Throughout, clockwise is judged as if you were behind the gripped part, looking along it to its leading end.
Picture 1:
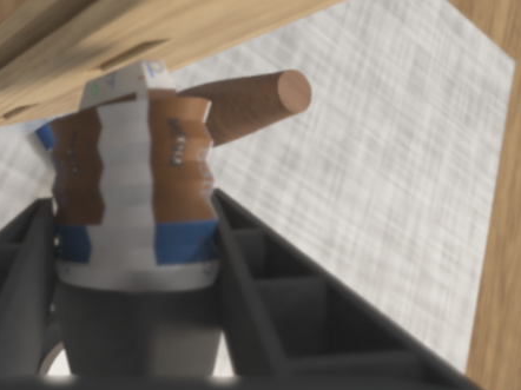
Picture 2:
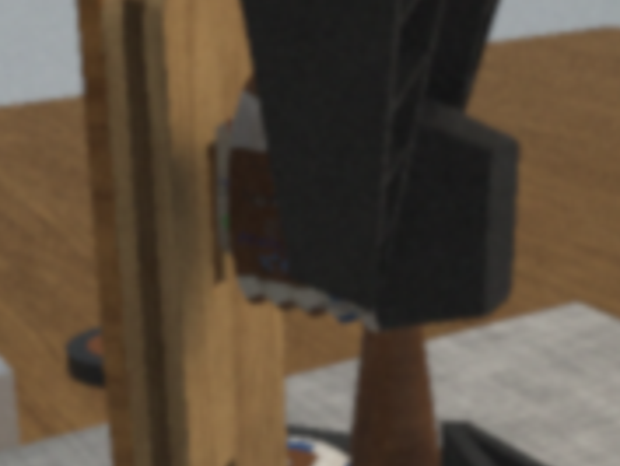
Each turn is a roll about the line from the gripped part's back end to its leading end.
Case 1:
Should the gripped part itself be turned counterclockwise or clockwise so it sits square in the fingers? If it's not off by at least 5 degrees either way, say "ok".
Counterclockwise
